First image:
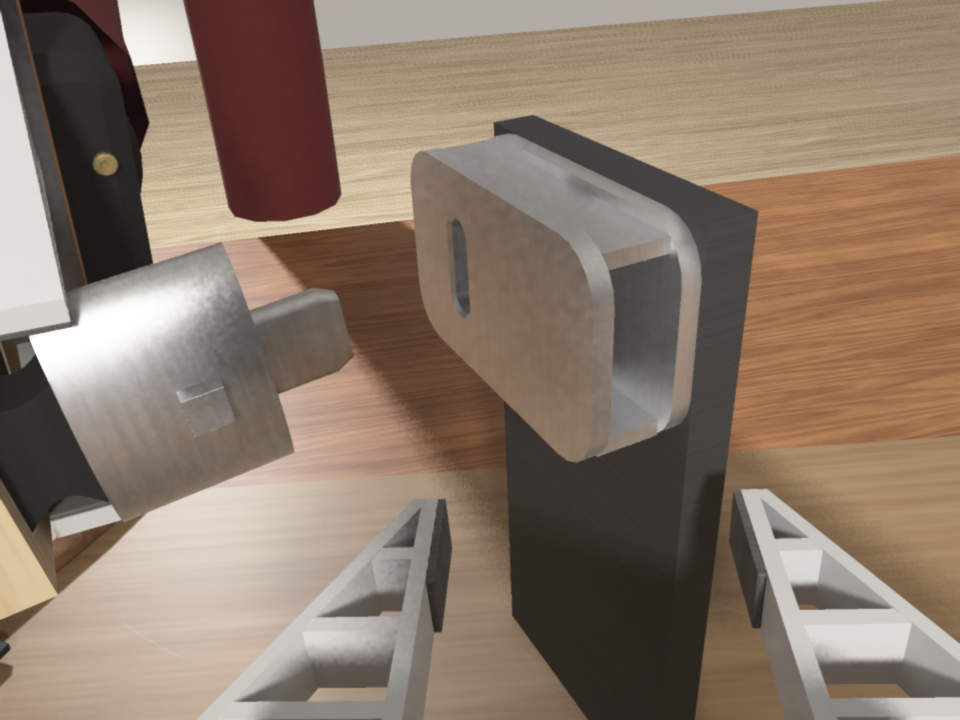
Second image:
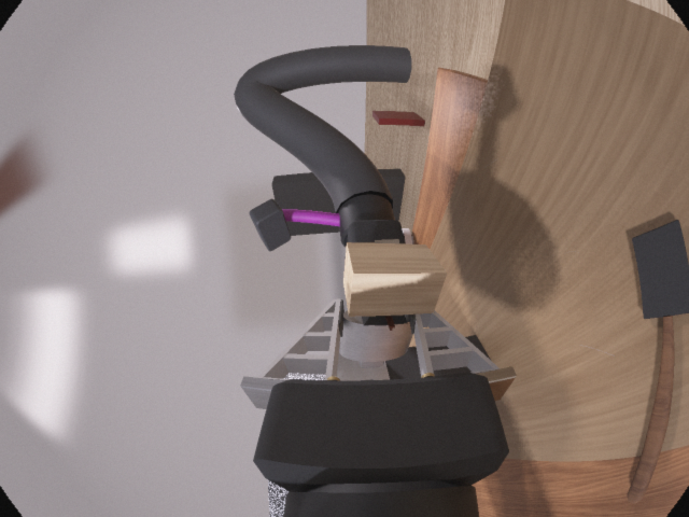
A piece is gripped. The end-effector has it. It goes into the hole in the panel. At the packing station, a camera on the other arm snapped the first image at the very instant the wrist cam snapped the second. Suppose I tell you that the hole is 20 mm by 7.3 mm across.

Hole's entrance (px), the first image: (458, 268)
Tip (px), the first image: (343, 324)
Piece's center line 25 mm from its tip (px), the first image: (216, 370)
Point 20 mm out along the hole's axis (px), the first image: (365, 291)
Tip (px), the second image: (370, 365)
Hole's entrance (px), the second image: (362, 384)
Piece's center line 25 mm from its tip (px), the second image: (376, 343)
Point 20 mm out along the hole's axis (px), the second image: (363, 370)
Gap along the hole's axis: 25.3 mm
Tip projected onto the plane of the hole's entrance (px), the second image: (369, 383)
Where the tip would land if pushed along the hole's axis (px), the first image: (460, 293)
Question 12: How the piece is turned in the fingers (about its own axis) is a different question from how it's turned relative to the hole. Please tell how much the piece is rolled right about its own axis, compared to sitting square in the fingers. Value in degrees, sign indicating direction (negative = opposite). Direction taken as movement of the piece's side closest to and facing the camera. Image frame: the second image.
9
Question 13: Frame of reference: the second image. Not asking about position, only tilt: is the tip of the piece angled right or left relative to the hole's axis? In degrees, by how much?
6 deg left
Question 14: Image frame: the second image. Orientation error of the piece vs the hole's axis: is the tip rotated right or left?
Left
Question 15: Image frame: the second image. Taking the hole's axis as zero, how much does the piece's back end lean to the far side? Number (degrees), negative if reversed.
1
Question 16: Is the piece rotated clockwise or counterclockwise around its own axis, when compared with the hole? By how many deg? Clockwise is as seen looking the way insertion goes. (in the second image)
0 deg
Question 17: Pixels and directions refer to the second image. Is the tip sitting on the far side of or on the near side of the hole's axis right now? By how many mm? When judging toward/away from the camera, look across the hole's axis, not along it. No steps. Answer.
1.3 mm to the far side
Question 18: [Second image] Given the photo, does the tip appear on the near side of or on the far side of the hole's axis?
Far side
